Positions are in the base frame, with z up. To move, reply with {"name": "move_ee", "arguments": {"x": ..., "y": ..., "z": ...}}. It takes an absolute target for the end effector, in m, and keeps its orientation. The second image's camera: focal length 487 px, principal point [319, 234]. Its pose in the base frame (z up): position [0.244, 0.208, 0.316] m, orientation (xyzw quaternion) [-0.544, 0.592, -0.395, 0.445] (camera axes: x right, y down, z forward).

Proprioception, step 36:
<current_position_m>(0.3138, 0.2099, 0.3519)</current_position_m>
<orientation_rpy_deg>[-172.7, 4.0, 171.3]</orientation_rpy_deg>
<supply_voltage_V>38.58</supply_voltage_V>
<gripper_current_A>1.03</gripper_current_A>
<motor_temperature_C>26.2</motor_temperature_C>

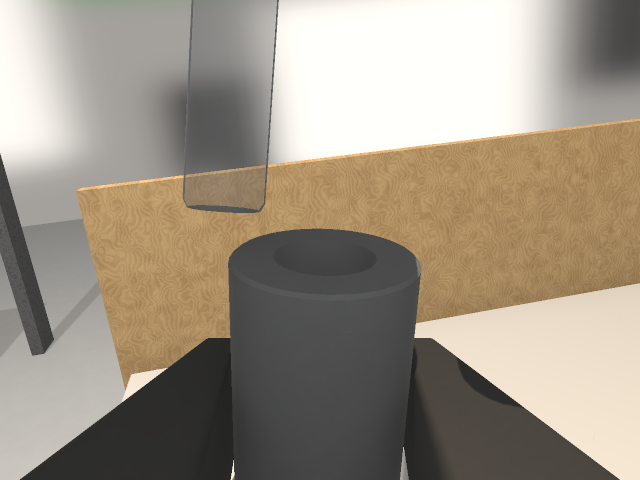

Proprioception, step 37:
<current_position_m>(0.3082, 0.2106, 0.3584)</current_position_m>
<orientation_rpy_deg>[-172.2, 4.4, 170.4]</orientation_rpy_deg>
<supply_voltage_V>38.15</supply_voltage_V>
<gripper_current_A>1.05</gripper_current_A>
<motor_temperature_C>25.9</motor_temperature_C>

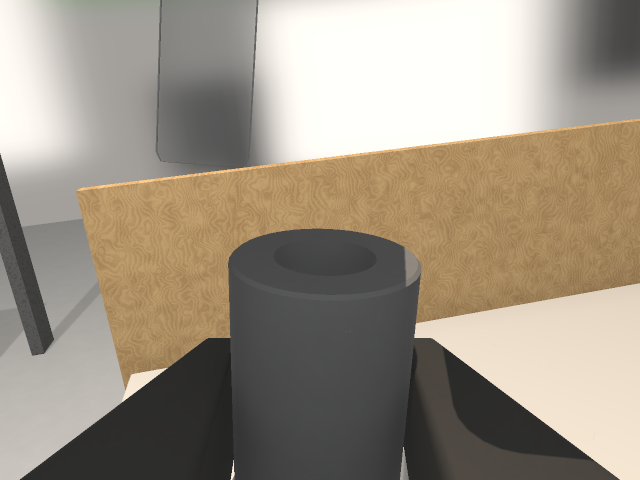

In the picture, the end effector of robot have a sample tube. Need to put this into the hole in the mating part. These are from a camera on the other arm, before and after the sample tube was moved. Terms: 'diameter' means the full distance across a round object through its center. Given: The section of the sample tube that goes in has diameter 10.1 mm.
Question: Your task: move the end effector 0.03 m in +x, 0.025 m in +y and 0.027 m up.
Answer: {"name": "move_ee", "arguments": {"x": 0.3382, "y": 0.2356, "z": 0.3854}}
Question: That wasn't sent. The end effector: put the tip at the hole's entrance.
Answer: {"name": "move_ee", "arguments": {"x": 0.3064, "y": 0.1982, "z": 0.3471}}
